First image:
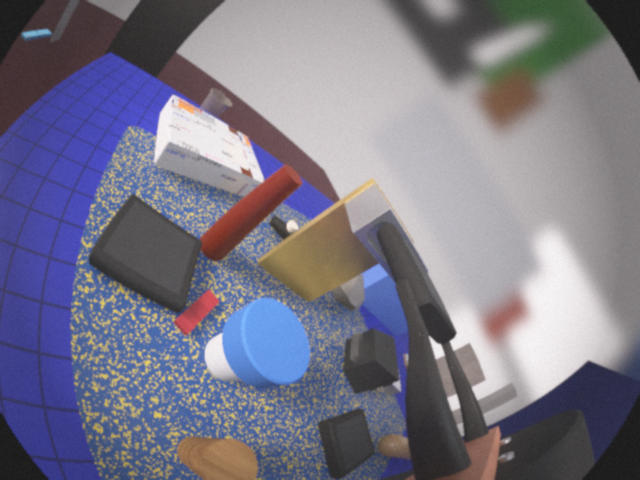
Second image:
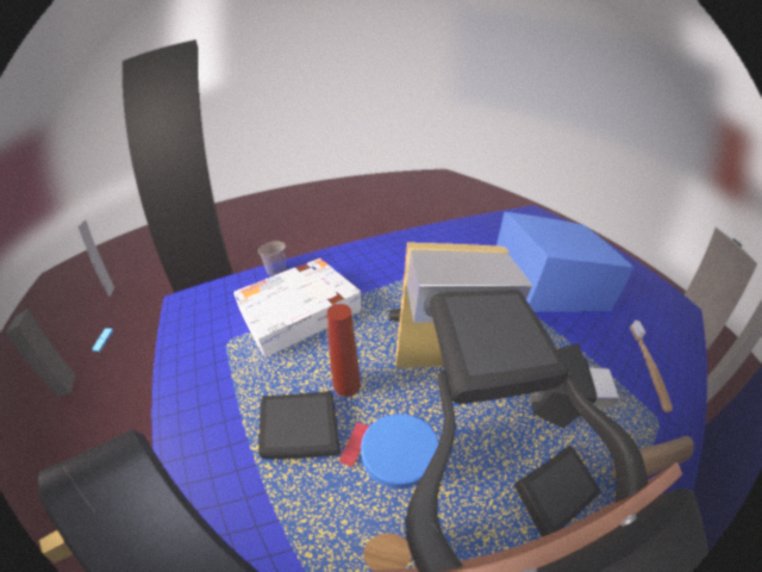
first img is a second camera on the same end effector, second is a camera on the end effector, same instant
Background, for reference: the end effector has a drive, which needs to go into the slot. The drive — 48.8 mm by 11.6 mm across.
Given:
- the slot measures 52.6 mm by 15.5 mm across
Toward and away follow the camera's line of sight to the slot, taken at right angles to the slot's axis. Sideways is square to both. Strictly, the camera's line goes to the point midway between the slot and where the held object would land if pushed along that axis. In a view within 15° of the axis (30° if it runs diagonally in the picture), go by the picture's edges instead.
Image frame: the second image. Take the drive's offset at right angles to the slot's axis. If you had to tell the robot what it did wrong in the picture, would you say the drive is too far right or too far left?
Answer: I'd say it's too far right.

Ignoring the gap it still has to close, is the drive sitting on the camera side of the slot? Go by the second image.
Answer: Yes

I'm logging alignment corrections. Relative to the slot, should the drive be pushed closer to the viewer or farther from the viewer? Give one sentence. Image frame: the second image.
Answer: It should be pushed farther from the viewer.

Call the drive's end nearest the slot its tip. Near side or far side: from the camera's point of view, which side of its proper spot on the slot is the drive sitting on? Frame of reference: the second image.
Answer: Near side

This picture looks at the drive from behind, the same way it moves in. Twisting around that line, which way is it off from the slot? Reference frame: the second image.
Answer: Counterclockwise.

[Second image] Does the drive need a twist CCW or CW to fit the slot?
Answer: It needs a 2.8° twist CW.

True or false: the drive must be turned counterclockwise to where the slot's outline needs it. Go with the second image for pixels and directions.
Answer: False
